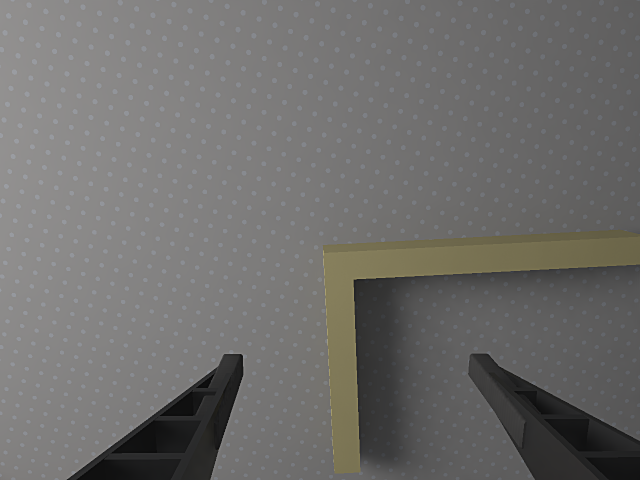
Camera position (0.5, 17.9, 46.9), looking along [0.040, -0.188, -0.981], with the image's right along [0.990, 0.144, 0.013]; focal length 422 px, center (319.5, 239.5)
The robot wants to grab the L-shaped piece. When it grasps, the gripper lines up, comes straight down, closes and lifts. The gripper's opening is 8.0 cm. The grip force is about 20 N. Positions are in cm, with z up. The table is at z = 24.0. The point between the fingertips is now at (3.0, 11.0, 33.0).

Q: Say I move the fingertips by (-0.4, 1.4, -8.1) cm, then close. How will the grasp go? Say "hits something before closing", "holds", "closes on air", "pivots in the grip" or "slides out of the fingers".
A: hits something before closing
